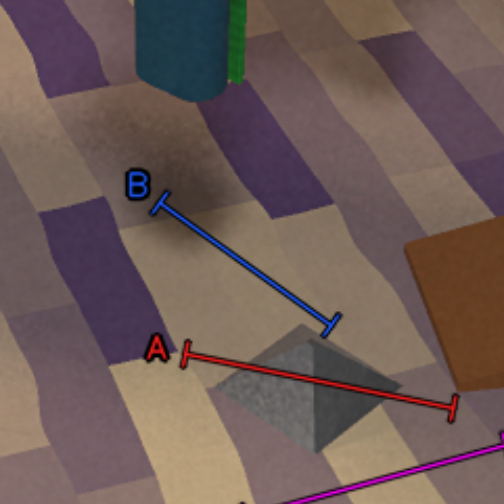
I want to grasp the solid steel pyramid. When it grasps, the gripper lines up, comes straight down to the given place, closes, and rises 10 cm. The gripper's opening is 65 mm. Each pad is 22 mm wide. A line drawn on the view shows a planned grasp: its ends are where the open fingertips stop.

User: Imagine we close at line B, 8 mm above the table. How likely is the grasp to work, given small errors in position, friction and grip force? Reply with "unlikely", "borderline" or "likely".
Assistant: unlikely
